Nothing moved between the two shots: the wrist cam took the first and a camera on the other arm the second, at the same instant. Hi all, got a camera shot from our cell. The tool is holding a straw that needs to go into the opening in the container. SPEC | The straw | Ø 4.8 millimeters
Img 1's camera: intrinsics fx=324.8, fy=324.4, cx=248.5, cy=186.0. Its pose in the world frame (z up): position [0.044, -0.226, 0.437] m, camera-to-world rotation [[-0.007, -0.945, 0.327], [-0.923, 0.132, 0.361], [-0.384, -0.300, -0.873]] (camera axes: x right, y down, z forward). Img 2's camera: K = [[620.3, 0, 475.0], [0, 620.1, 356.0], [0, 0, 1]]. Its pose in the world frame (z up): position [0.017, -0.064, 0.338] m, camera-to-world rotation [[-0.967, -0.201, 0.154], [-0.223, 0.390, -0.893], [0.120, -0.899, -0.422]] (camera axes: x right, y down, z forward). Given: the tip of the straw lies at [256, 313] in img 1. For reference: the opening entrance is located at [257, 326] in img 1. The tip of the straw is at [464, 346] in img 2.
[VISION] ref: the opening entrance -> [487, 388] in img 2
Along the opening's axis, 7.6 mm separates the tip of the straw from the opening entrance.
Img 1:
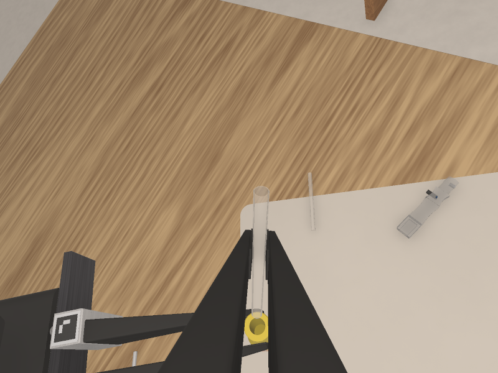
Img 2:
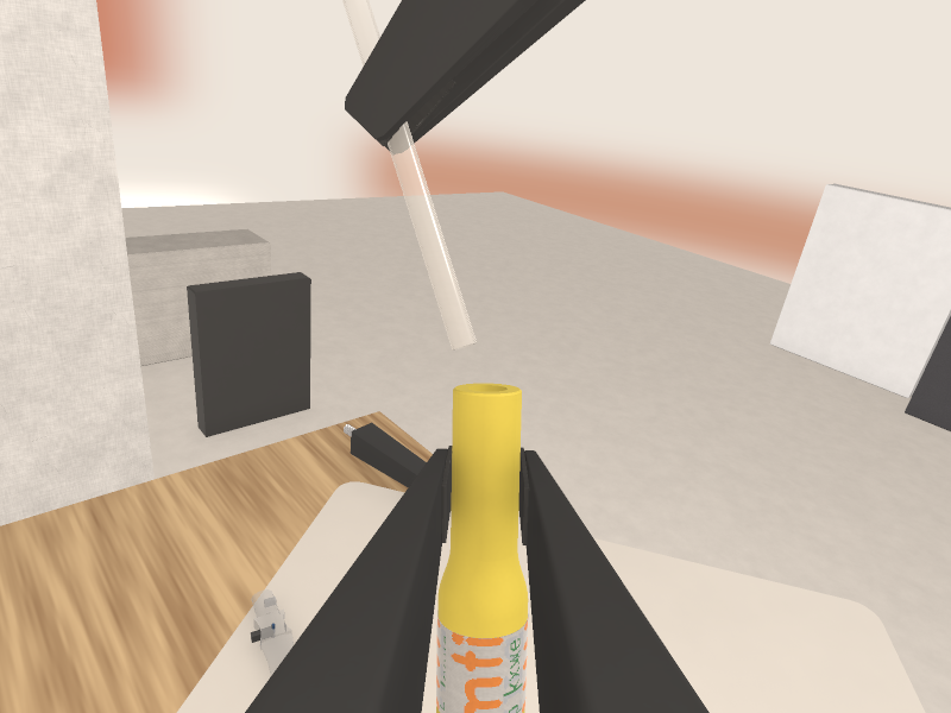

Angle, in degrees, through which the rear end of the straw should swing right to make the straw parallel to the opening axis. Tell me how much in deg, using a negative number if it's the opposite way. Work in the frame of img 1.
-5
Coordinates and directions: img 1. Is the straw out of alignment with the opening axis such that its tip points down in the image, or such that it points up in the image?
down
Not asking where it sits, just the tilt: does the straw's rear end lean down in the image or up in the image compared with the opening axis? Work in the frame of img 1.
up
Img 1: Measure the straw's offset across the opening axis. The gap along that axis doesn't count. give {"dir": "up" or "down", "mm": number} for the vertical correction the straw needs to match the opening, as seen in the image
{"dir": "down", "mm": 4.5}
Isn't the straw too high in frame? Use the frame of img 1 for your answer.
Yes
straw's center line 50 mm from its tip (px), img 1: [259, 244]
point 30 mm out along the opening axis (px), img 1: [251, 318]
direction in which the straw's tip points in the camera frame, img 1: [0.00, 0.75, 0.66]
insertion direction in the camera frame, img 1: [0.09, 0.48, 0.87]
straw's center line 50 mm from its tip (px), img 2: [386, 97]
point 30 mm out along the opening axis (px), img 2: [490, 225]
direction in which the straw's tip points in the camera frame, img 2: [0.30, 0.95, -0.04]
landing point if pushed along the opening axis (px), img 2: [464, 386]
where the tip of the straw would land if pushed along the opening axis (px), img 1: [257, 315]
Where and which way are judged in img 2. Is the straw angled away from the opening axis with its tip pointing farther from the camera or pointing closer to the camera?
closer
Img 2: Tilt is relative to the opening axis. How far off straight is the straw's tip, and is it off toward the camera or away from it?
9°, toward the camera
